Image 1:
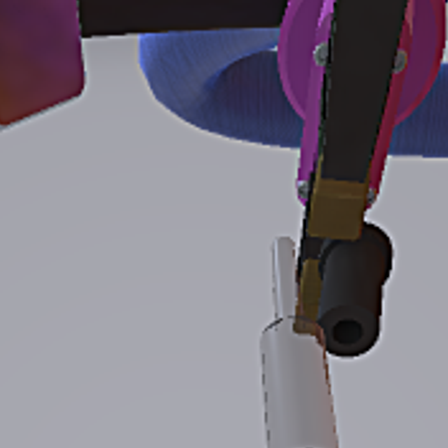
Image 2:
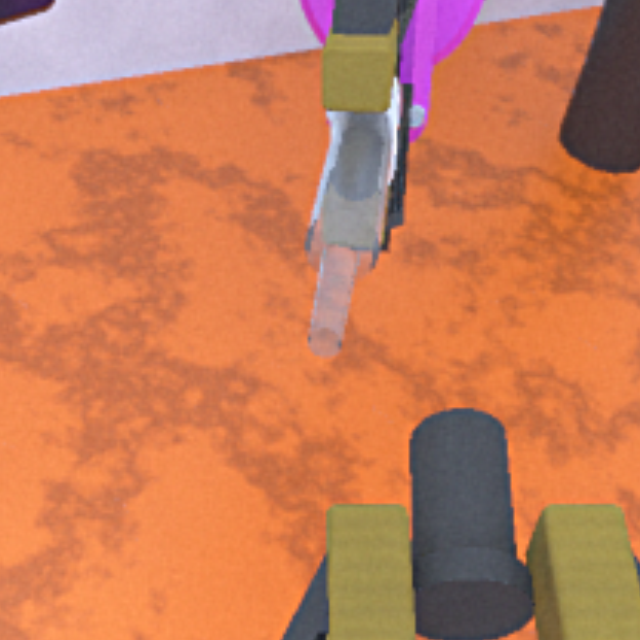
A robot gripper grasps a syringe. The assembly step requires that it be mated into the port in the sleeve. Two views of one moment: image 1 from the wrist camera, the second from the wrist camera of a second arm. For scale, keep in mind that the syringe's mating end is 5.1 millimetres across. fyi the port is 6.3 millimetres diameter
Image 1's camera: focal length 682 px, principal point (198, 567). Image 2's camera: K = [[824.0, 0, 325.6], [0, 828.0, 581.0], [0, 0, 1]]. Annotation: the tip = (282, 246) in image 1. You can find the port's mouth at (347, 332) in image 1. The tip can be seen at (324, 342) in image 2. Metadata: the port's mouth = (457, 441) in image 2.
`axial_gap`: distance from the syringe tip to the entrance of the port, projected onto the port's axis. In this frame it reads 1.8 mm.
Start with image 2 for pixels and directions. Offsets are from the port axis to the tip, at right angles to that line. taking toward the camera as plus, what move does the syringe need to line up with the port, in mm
-16.3 mm
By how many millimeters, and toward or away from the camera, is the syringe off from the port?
16.3 mm toward the camera.
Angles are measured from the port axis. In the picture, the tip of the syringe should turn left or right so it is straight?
right
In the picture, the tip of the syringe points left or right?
left
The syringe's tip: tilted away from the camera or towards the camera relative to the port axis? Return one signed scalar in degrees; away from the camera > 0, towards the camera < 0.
-11
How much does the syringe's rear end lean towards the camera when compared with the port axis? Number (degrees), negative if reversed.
-11
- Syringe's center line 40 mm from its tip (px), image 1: (298, 414)
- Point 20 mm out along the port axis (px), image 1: (339, 400)
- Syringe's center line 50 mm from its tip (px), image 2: (356, 173)
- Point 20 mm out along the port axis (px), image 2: (452, 336)
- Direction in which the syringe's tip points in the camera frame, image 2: [-0.10, 0.74, -0.67]
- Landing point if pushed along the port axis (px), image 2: (323, 353)
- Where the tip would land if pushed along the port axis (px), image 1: (283, 240)
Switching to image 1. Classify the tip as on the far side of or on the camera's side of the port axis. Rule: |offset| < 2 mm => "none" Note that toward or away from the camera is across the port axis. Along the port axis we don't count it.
Camera's side
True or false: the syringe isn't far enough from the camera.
True
